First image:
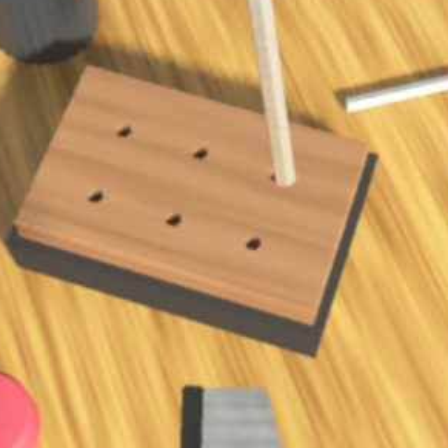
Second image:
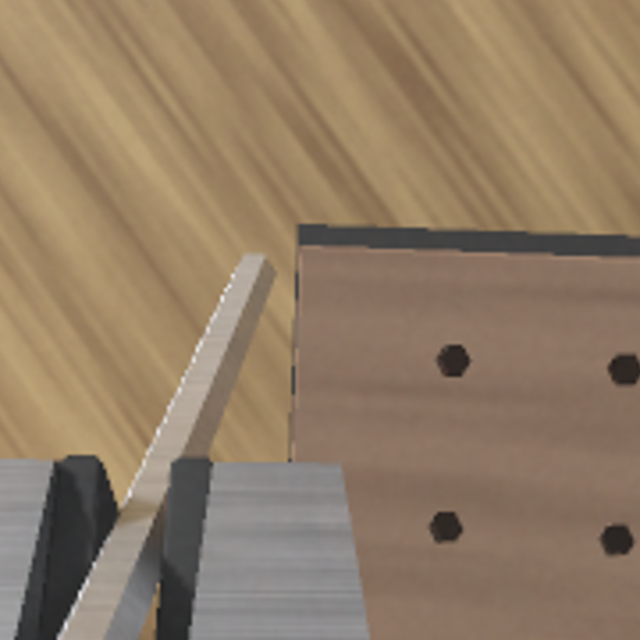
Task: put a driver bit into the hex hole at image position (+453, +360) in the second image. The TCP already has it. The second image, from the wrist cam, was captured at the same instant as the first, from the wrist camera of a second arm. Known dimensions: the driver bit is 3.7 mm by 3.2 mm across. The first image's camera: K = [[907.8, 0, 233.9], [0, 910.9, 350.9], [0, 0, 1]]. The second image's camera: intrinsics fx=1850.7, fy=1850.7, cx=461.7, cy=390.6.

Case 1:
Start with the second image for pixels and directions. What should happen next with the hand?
Tilt the driver bit's tail end 13° left and 14° up in the image, pivoting on its tip. Shift the driver bit 7.0 mm right and 8.7 mm down in the image. Then guide it straight in.
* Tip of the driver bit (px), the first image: (285, 180)
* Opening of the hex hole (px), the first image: (253, 242)
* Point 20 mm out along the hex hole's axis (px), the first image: (255, 196)
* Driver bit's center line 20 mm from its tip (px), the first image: (271, 83)
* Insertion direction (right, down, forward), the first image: [-0.01, 0.35, 0.94]
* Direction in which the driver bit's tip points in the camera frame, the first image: [0.15, 0.60, 0.78]
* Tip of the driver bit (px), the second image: (255, 272)
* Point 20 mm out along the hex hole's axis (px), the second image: (405, 366)
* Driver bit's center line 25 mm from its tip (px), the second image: (222, 349)
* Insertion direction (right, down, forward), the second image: [0.23, -0.04, 0.97]
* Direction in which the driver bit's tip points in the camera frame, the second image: [-0.01, -0.28, 0.96]
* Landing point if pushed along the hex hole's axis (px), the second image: (390, 279)
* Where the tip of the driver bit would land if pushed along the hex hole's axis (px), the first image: (273, 285)
